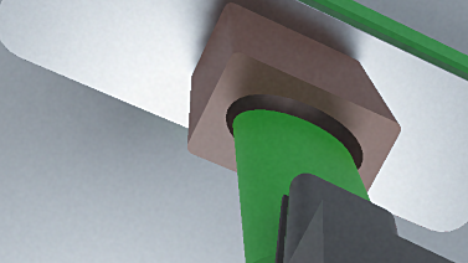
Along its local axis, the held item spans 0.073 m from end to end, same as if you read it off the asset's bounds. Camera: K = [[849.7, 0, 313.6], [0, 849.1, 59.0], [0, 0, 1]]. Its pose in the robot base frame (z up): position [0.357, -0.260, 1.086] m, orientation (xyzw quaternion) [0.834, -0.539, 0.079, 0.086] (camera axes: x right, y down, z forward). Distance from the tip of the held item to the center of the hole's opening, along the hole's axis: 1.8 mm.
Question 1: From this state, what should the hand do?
It's lined up and straight, so push it straight in.
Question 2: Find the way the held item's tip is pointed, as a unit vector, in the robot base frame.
[0.23, 0.00, -0.97]
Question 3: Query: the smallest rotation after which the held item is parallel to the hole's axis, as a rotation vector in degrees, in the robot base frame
[0, 0, 0]
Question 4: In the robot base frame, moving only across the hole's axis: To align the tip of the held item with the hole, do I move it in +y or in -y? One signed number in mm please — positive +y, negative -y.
-0.3
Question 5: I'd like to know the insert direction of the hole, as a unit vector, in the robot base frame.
[0.23, 0.00, -0.97]
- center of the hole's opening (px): (295, 138)
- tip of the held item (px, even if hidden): (293, 143)
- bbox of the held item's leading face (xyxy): [237, 112, 348, 173]
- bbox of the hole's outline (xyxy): [225, 94, 363, 180]
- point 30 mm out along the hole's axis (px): (310, 188)
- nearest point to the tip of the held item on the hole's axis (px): (296, 140)
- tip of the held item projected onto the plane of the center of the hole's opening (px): (293, 140)
